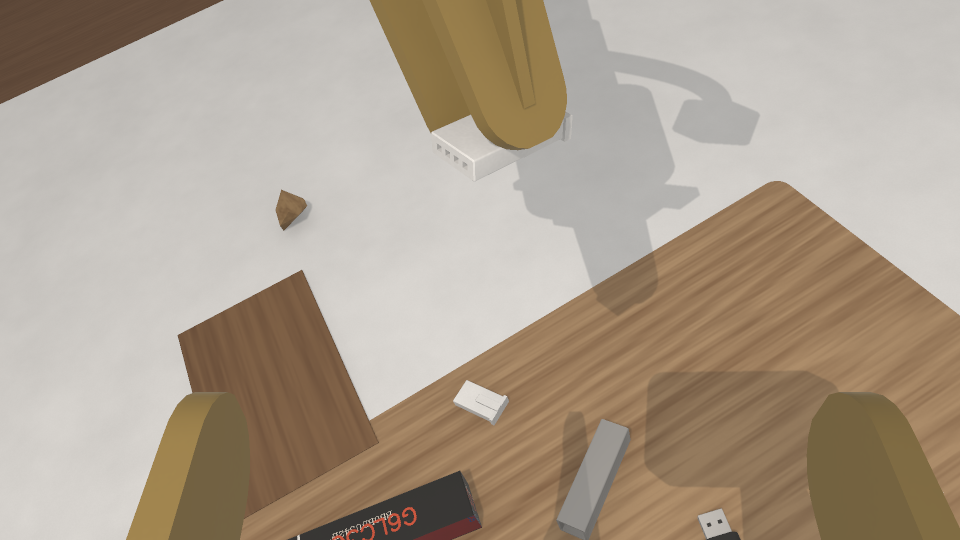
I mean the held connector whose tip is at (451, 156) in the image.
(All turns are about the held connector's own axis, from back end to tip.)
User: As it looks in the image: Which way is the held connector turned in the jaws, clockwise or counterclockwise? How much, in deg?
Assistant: 31 degrees clockwise

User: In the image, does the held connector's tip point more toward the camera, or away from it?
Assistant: Toward

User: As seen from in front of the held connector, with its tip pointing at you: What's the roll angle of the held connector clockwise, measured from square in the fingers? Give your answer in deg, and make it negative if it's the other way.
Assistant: +31
